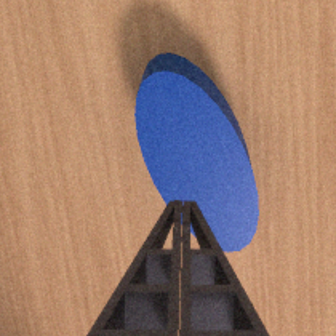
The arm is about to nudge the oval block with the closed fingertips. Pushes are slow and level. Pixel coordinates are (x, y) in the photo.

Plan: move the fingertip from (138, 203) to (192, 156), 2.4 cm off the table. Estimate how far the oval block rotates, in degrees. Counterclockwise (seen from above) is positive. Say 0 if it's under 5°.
0
